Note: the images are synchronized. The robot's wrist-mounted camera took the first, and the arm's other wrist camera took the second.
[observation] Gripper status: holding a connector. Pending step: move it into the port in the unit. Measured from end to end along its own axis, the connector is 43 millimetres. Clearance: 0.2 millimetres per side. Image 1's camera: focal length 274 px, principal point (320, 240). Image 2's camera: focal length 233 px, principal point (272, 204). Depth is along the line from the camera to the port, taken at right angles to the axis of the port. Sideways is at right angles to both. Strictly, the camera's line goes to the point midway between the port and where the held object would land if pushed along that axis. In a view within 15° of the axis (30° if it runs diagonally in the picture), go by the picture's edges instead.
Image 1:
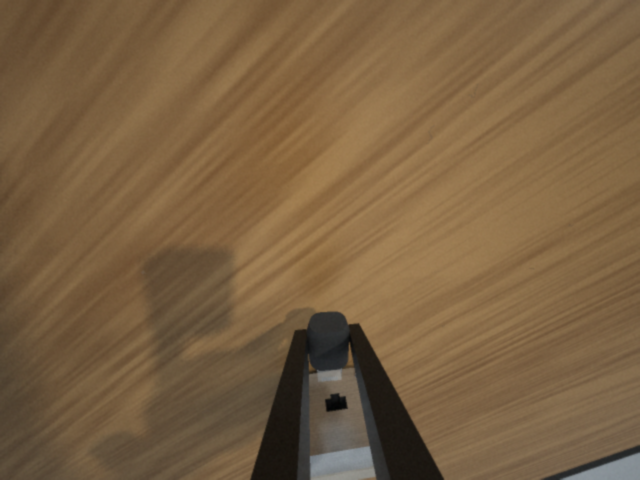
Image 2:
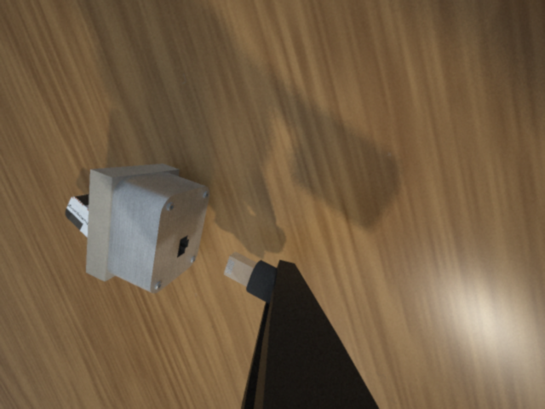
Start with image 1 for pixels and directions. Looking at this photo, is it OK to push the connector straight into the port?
Not yet. Swing the connector's rear end 3° to the left and 4° further from the camera, pivoting on its tip. Twist it 3° anticlockwise, as seen from its rear end. Shift the connector 2 mm to the right. Then push it straight in.

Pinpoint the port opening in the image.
(336, 403)

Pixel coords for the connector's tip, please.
(329, 374)

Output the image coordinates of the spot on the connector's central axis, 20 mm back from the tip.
(328, 352)

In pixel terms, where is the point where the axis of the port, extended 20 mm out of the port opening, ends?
(334, 384)

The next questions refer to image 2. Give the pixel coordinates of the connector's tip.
(229, 262)

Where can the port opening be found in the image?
(182, 246)

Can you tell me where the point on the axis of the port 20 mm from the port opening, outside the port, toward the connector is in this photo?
(213, 259)

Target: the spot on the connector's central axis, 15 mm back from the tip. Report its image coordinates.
(253, 275)

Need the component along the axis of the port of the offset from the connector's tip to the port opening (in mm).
29 mm

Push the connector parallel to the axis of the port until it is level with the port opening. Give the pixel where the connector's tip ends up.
(183, 243)

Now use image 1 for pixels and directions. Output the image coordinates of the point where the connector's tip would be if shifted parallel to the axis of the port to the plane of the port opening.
(332, 404)
